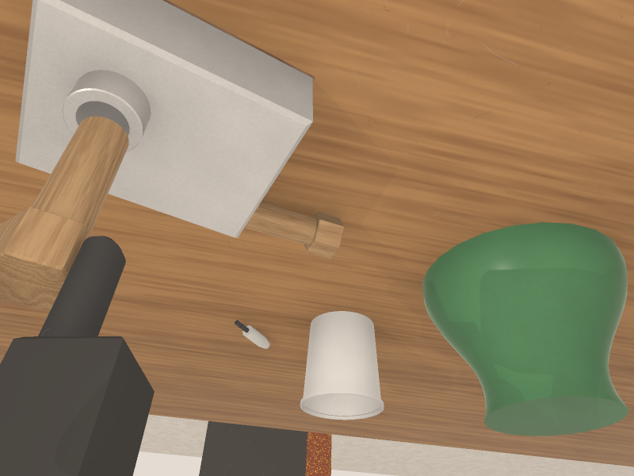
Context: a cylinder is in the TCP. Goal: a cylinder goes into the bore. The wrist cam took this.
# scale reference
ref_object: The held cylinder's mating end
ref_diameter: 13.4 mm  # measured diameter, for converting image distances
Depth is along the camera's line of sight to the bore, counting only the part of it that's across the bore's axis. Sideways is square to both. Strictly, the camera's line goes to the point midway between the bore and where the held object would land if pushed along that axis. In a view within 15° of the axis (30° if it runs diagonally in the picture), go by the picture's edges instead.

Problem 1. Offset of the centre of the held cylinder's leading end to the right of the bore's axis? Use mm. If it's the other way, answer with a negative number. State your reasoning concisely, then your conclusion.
Tip at (104, 136), bore at (102, 123)
Gap along the axis ≈ 5.6 mm
Pushed straight in, it lands at (109, 125)
Its miss has a component of 6.9 px right
Scale that way ≈ 3.9 px/mm
Offset = 6.9 / 3.9 = 1.8 mm
Answer: 1.8
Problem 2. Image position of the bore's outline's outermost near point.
(112, 105)
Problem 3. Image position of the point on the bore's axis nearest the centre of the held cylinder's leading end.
(96, 135)
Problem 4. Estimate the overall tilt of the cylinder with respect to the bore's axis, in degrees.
0°
